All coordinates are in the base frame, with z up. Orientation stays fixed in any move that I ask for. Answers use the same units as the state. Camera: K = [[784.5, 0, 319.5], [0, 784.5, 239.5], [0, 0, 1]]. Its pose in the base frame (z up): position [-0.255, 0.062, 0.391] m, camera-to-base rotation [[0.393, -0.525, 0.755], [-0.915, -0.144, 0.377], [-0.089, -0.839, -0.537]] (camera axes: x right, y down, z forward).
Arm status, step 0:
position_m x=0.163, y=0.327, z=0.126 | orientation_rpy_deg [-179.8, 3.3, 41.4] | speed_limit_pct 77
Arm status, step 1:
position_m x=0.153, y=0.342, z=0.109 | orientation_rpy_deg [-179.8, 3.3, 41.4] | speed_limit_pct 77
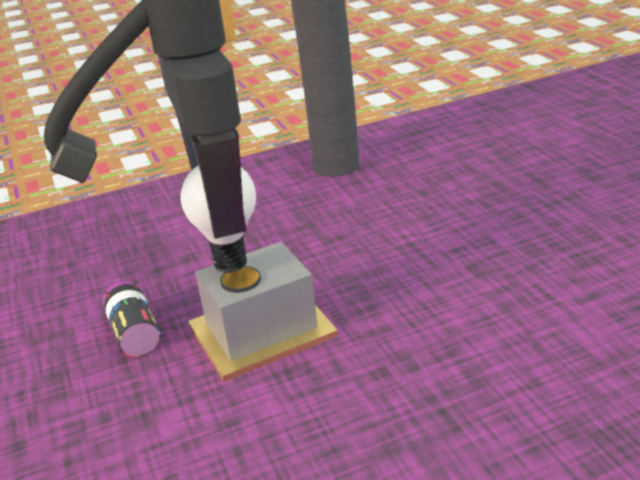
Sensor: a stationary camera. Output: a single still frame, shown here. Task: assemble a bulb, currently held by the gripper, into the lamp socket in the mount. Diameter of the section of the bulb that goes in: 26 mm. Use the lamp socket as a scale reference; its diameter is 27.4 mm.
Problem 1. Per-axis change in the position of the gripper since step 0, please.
x=-0.010, y=0.015, z=-0.017
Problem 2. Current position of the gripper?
x=0.153, y=0.342, z=0.109
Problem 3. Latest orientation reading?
[-179.8, 3.3, 41.4]
